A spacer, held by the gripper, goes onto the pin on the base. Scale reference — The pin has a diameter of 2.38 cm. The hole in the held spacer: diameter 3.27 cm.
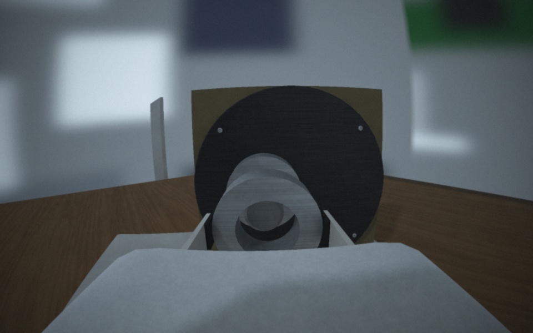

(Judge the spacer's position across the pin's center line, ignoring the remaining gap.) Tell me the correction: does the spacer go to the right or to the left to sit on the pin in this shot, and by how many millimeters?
To the left, 1.9 millimeters
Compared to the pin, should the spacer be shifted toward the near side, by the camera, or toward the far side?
Toward the near side, 1.3 mm.
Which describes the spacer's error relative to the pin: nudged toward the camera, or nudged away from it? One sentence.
It's nudged away from the camera.
